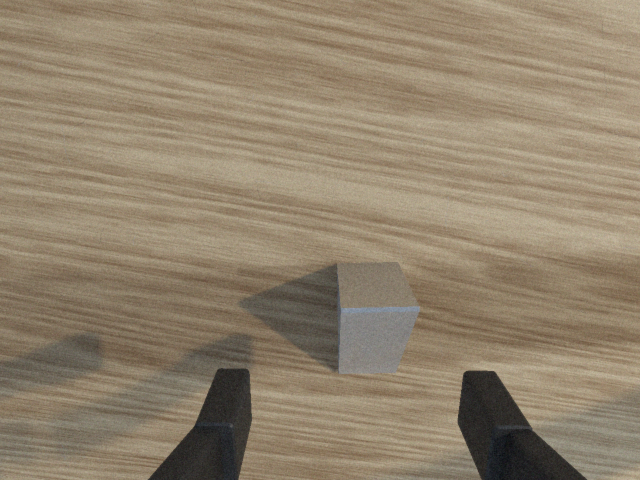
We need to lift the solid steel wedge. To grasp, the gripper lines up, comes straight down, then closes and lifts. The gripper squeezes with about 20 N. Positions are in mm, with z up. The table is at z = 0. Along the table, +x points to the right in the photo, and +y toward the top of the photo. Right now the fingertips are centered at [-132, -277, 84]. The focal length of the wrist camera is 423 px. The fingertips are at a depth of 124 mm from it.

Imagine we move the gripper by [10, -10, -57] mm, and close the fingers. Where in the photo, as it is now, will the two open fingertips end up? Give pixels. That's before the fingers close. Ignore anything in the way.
[296, 329] and [439, 330]

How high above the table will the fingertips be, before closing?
27 mm

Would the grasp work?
Yes.

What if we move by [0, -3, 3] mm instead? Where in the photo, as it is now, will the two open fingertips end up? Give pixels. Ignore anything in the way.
[249, 412] and [462, 414]

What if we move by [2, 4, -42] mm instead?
[274, 316] and [433, 318]

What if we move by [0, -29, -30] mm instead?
[267, 410] and [427, 411]

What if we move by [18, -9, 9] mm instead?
[312, 443] and [531, 446]
